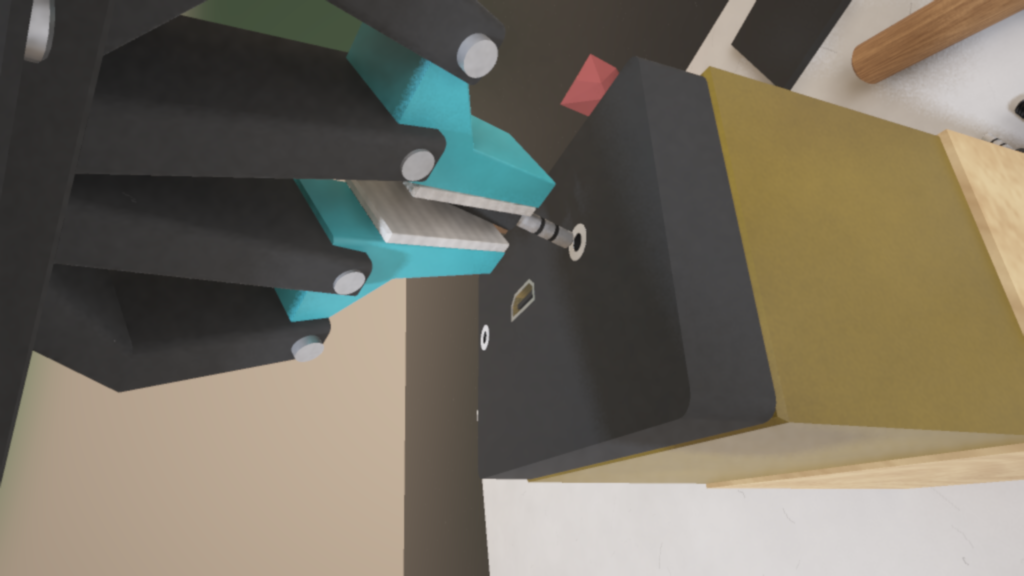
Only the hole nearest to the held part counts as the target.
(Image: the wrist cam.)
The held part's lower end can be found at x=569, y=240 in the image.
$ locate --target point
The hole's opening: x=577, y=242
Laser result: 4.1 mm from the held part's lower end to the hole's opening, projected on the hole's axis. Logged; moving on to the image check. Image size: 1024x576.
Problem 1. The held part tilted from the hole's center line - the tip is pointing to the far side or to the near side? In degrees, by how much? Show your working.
Tip at x=569, y=240
10 mm back along its center line: x=530, y=222
If it were straight, that would be at x=524, y=233
The difference has a component of 2.6 px to the near side
At about 1.7 px/mm, that's 2.6 / 1.7 = 1.5 mm
Its back end leans asin(1.5 / 10) = 9° that way, so its tip points to the far side
Answer: Far side, 9°

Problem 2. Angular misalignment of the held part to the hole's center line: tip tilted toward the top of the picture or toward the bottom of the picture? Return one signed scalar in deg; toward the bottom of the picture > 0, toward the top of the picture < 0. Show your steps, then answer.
Tip at x=569, y=240
10 mm back along its center line: x=530, y=222
If it were straight, that would be at x=524, y=233
The difference has a component of 12.2 px toward the top of the picture
At about 5.12 px/mm, that's 12.2 / 5.12 = 2.4 mm
Its back end leans asin(2.4 / 10) = 14° that way, so its tip points toward the bottom of the picture
Answer: +14

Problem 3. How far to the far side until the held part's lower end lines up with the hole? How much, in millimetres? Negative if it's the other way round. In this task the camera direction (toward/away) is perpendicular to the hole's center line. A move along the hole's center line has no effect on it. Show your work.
Tip at x=569, y=240, hole at x=577, y=242
Gap along the axis ≈ 4.1 mm
Pushed straight in, it lands at x=587, y=243
Its miss has a component of 10.5 px to the near side
Scale that way ≈ 2.05 px/mm
Offset = 10.5 / 2.05 = 5.1 mm
Answer: +5.1
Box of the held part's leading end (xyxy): [565, 235, 573, 246]
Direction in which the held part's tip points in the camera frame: [0.81, 0.33, 0.48]
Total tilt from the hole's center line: 16°
